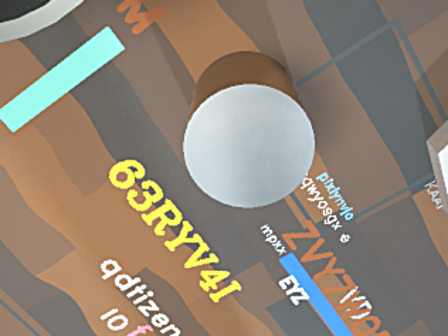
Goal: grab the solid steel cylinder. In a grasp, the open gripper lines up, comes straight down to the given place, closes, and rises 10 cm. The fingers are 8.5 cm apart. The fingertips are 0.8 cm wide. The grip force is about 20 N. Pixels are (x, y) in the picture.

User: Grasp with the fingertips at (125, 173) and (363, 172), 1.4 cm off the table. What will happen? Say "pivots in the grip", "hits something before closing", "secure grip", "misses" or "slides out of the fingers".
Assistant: slides out of the fingers
